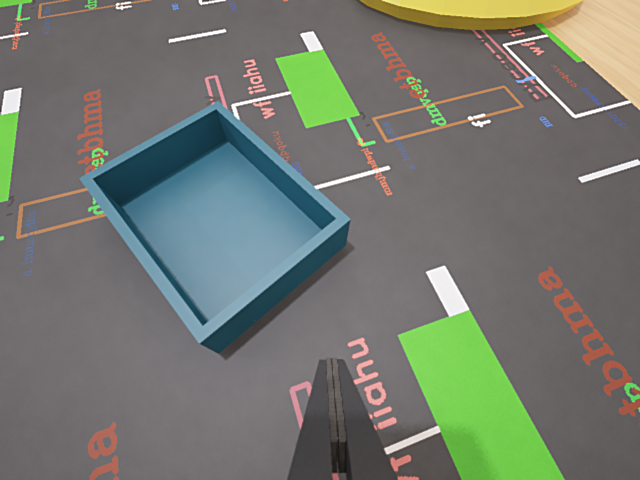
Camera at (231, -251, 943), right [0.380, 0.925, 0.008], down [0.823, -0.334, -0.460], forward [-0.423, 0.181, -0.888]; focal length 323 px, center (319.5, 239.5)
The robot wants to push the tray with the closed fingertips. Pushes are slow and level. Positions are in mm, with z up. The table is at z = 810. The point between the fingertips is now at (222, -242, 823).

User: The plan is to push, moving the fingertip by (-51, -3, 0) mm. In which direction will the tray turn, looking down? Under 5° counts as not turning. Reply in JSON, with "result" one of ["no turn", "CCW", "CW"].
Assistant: {"result": "CCW"}

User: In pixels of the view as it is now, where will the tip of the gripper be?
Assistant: (275, 248)

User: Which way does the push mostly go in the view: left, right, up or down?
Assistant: up

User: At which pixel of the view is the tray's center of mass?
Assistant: (220, 217)

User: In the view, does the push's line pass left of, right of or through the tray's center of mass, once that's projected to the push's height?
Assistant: Right of it

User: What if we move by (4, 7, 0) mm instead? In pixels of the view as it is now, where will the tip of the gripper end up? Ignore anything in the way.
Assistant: (354, 372)

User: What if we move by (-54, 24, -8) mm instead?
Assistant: (332, 232)

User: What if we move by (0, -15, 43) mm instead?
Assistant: (275, 376)

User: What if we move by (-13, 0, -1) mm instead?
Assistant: (317, 335)
